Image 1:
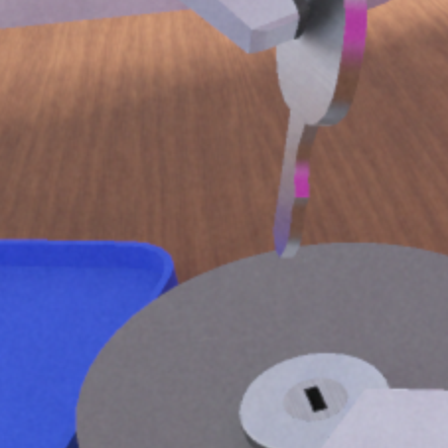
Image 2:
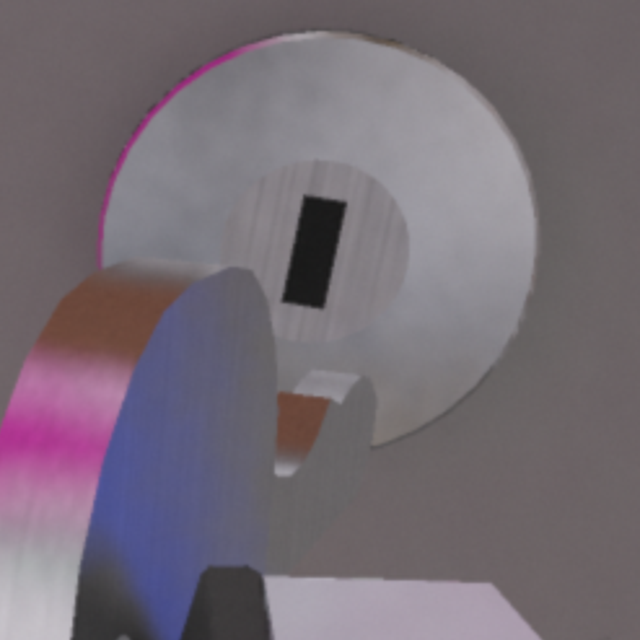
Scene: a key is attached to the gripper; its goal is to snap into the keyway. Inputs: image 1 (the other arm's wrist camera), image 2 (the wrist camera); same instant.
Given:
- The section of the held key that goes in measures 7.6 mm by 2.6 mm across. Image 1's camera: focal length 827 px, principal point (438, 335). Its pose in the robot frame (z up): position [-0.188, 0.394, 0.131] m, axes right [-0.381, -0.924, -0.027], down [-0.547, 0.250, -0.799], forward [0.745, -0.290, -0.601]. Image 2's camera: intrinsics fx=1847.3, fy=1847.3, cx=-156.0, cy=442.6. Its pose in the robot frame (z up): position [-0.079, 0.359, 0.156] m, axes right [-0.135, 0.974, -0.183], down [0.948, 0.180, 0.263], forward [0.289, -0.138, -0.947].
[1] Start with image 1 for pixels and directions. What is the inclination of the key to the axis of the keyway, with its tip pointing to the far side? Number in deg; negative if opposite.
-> -2.7
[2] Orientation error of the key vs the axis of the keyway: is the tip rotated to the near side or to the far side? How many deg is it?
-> 2.7° to the near side
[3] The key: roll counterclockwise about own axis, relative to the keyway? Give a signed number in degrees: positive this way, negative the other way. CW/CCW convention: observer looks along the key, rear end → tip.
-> 6.2
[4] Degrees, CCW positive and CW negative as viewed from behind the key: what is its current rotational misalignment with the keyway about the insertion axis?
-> 6.2°
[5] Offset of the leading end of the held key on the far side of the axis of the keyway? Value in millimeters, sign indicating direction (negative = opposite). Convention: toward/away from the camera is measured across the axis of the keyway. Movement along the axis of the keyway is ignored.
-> 3.5
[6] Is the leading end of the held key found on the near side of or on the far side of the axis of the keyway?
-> Far side
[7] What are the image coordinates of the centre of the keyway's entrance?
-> (315, 398)
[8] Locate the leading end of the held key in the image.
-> (284, 254)
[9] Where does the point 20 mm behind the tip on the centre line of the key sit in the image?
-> (300, 153)
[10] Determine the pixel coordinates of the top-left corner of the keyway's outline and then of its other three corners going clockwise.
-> (303, 389), (317, 385), (328, 408), (313, 413)
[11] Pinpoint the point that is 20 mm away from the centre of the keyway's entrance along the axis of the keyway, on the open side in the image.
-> (303, 321)
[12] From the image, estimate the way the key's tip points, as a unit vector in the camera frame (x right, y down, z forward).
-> [-0.23, 0.84, 0.50]
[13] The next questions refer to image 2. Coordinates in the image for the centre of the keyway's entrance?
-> (313, 252)
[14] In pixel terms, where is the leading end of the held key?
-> (351, 416)
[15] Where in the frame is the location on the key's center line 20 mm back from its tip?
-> (265, 496)
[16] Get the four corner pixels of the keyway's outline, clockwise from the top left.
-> (303, 194), (347, 201), (324, 309), (280, 302)
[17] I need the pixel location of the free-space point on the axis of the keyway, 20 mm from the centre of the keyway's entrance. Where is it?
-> (332, 304)
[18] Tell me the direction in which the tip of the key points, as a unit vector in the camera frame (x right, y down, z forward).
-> [0.44, -0.20, 0.87]
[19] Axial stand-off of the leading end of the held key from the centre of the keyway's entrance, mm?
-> 33.4 mm
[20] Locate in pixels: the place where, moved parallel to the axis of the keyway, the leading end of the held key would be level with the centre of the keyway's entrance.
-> (316, 303)
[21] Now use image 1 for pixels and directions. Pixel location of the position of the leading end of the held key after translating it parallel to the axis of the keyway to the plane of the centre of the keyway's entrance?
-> (306, 389)
